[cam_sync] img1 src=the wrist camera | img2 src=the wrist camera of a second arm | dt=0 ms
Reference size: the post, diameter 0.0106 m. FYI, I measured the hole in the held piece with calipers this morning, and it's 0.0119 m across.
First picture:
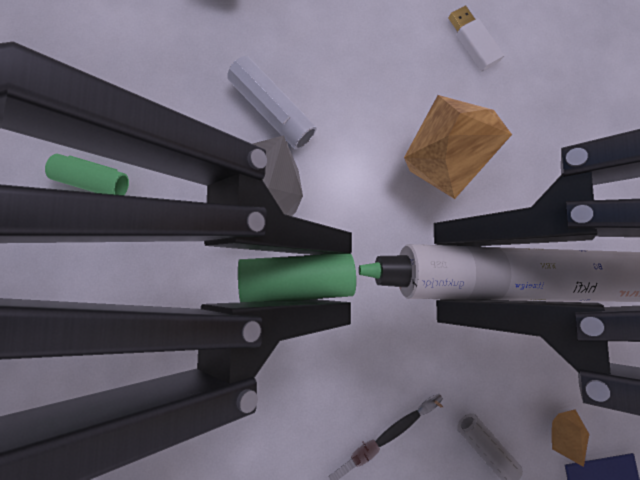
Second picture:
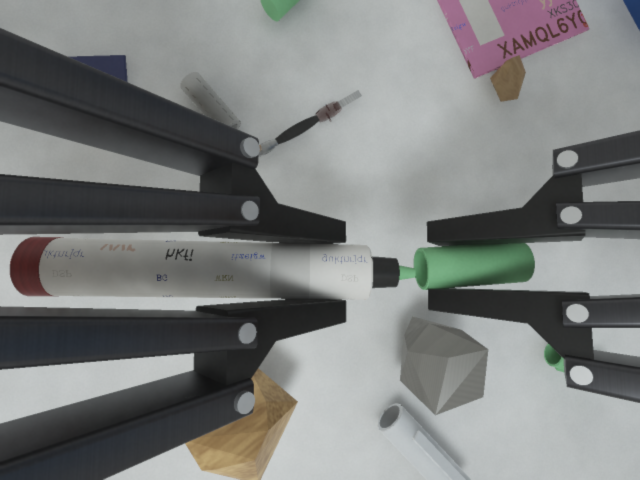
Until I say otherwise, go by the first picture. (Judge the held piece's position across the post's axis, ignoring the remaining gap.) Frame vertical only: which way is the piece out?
Toward the bottom
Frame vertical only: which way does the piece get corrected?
Toward the top
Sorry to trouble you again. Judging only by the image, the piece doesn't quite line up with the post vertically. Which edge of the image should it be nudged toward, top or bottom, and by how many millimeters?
Top, 1 mm
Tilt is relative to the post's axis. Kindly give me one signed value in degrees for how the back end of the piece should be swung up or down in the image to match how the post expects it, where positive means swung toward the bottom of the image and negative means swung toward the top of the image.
-5°
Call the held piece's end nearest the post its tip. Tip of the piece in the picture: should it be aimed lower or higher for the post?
lower
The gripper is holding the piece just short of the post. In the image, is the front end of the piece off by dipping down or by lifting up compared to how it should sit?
up
